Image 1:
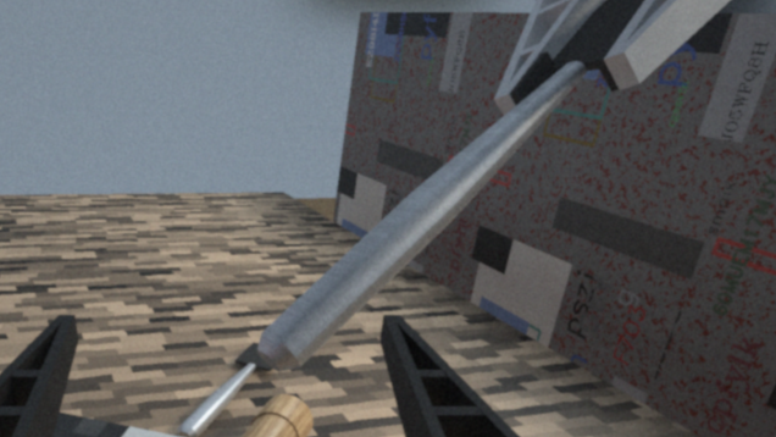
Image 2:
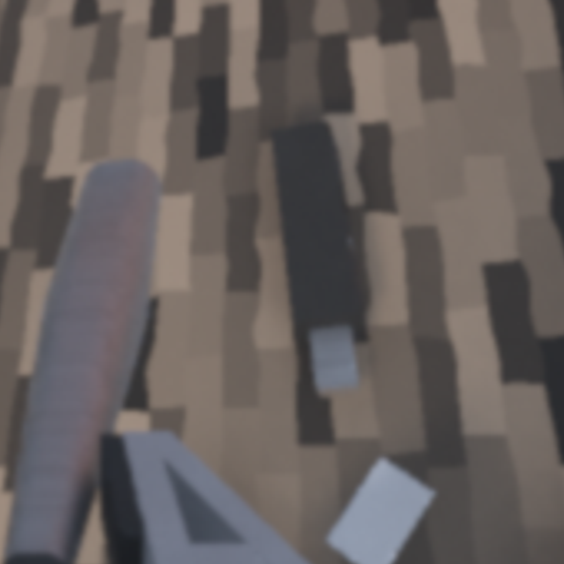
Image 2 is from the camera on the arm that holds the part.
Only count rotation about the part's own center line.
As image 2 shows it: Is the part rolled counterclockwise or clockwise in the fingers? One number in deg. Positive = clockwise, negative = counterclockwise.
-7.0

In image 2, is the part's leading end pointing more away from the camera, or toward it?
Away

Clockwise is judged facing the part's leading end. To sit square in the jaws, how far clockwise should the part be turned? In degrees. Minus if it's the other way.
-7.0

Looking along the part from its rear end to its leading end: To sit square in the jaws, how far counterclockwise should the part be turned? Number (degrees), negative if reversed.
-7.0
